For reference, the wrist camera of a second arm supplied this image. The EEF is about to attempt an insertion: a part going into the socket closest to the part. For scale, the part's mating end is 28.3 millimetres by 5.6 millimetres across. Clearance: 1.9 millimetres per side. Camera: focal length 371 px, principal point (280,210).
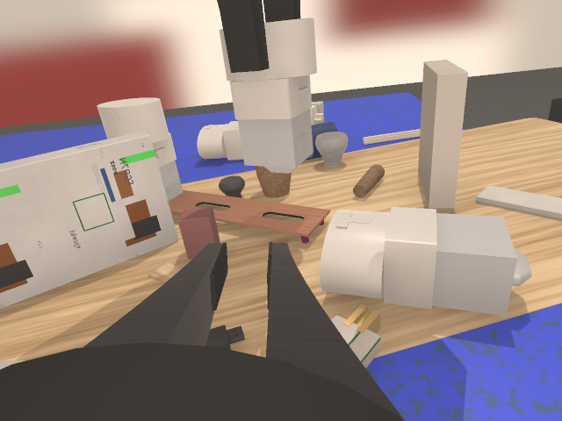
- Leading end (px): (280,172)
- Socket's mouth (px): (282,217)
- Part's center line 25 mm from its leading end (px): (276,135)
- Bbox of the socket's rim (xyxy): [262, 212, 304, 222]
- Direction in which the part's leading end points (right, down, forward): [0.10, 0.90, 0.42]
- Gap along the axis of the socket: 0.0313 m
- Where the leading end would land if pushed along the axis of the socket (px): (285,213)
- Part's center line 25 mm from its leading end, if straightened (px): (276,135)
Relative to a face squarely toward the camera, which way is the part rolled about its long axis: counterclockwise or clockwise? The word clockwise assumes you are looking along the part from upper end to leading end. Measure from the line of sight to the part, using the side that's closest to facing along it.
Clockwise
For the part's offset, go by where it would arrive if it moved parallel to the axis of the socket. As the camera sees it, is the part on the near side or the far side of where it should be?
the far side
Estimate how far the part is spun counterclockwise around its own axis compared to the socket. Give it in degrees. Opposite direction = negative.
4.1
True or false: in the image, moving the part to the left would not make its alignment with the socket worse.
True
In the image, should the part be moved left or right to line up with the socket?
Left
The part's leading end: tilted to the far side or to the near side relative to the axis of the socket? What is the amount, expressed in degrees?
1.1° to the near side
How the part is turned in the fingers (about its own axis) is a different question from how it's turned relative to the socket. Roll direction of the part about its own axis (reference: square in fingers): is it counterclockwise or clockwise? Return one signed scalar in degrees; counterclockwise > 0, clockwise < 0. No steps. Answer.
2.0
